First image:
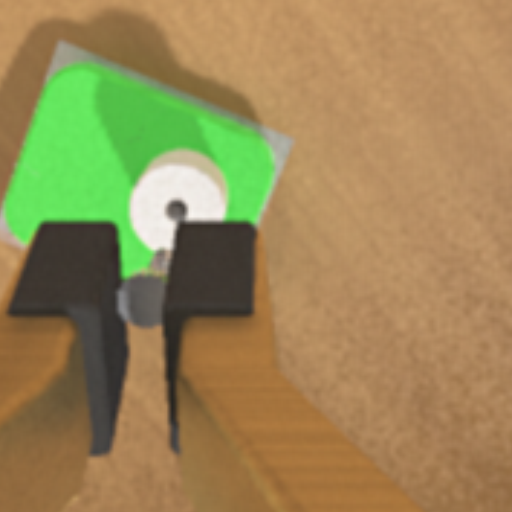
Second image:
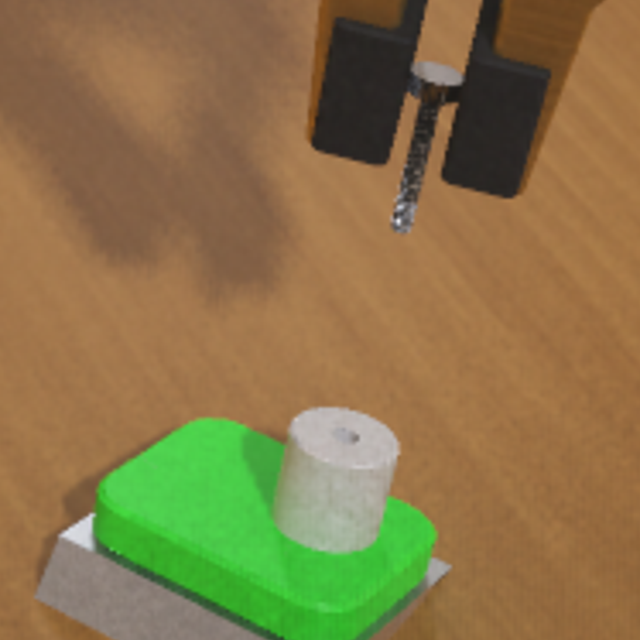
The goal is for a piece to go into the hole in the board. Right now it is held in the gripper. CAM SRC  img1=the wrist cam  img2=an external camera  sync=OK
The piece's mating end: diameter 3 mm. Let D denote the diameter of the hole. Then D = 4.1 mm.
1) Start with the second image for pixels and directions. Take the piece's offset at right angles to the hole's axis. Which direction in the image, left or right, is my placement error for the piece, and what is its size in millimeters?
Right, 0.9 mm
